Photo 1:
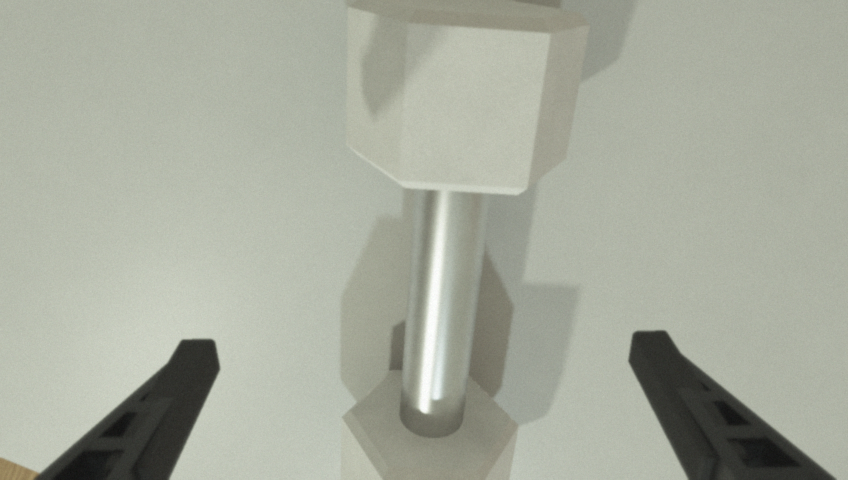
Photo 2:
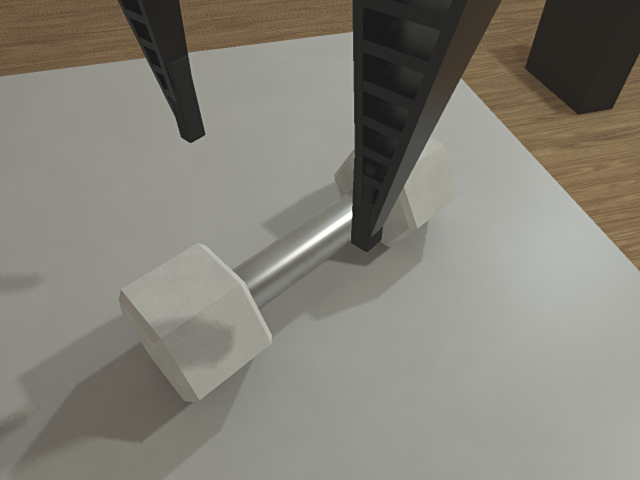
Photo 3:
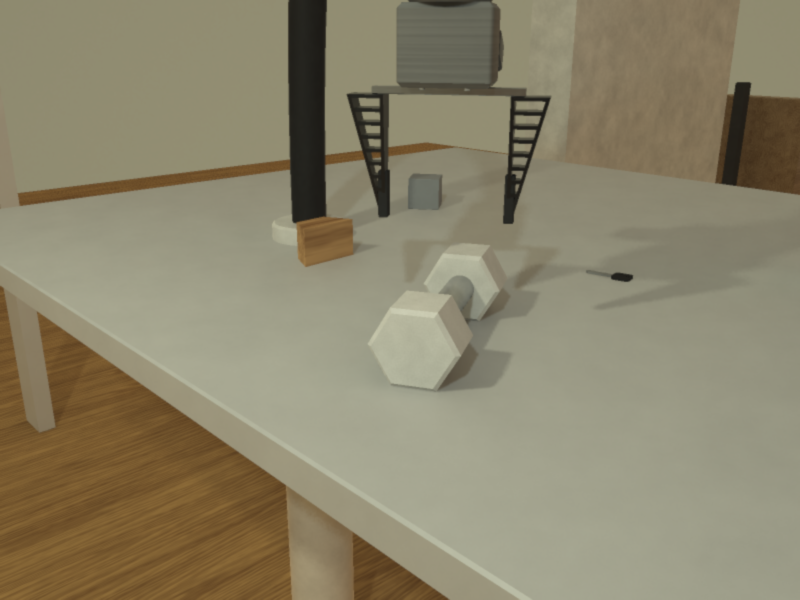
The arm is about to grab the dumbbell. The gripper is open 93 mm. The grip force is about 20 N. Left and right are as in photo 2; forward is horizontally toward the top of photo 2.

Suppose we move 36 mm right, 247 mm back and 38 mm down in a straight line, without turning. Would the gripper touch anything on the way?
No.
